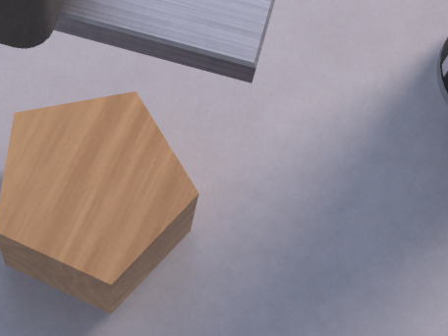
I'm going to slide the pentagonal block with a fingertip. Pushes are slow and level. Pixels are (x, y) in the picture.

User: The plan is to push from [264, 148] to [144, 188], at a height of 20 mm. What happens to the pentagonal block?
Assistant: It slides along with almost no turn.
